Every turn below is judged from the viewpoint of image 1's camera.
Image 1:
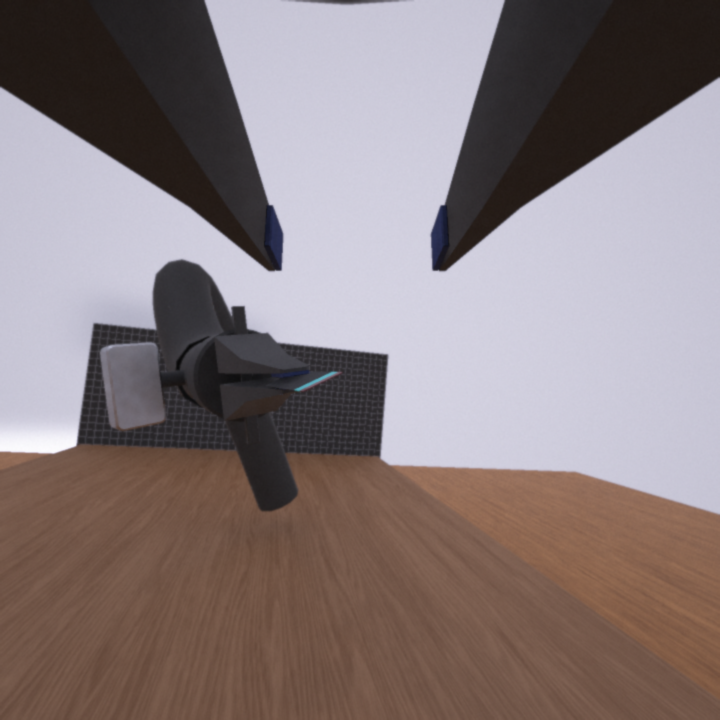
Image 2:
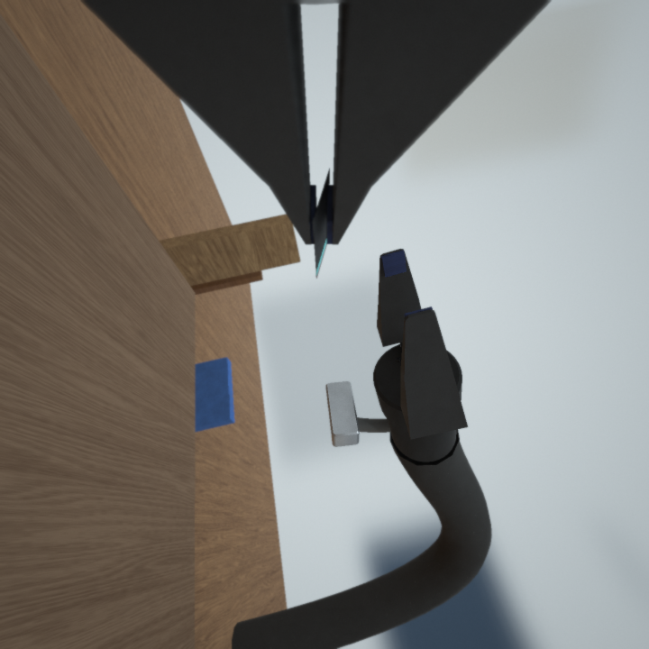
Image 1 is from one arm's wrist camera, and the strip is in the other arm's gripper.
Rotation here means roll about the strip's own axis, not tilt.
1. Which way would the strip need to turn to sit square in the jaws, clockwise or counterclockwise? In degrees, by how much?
16° clockwise
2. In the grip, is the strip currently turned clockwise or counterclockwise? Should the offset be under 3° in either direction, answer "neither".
Counterclockwise
